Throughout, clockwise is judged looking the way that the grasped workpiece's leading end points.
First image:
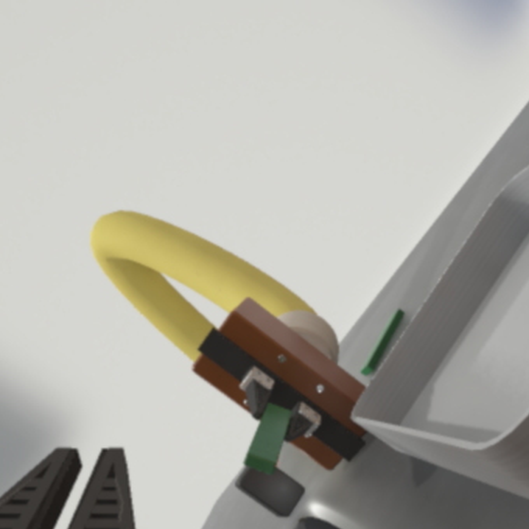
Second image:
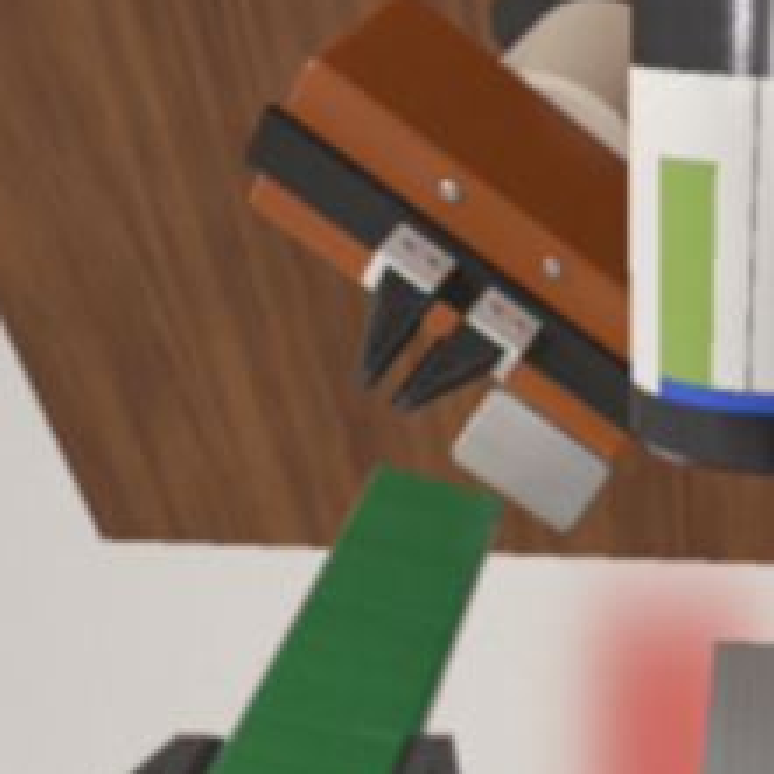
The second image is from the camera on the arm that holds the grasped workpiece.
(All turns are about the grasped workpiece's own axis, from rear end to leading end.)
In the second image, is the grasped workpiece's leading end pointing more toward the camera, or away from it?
away
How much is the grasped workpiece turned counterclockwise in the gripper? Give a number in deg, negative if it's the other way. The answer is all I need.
-17
